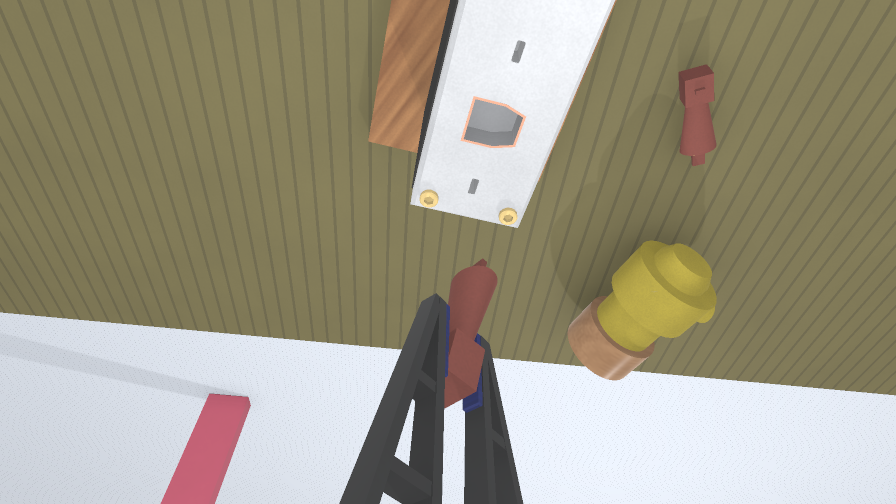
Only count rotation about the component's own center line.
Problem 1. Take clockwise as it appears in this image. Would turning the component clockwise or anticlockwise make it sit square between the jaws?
clockwise
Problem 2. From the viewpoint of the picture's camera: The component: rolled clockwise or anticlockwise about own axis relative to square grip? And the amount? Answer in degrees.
anticlockwise, 12°
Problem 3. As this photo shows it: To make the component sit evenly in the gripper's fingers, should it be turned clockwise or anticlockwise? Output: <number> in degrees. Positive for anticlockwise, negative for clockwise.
-12
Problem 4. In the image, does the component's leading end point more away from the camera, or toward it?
away
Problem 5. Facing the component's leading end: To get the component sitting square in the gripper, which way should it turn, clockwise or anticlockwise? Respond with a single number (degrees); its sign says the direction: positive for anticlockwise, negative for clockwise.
+12
